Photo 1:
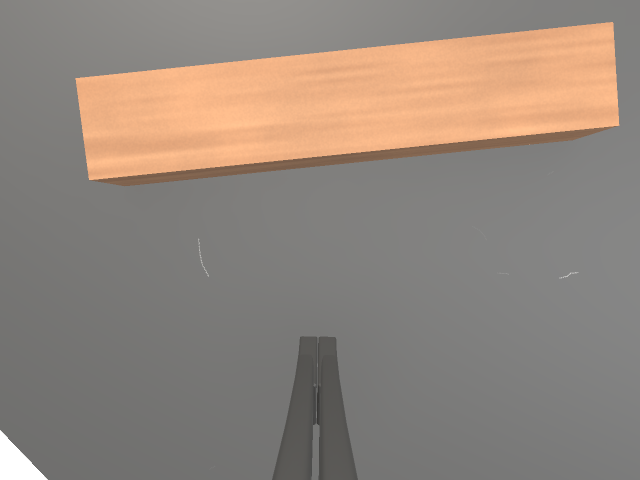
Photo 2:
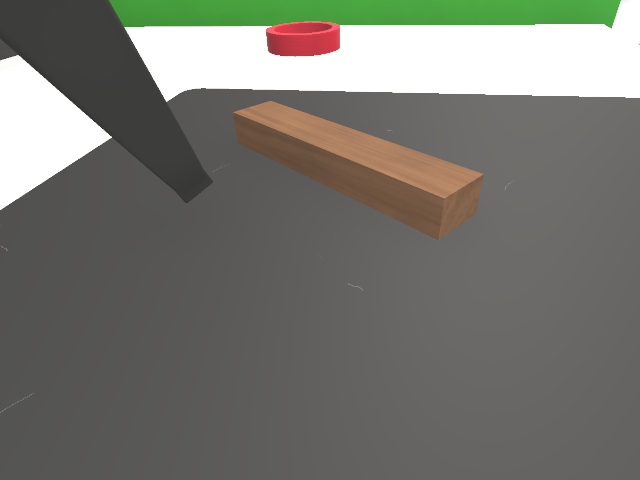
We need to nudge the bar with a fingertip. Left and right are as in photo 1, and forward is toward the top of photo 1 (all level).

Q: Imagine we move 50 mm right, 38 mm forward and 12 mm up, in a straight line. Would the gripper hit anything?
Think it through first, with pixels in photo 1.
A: Path of the gripper's tip: [317, 355] to [475, 248]
Height above the table: 15 mm to 27 mm
Nothing is in the way.
Answer: No
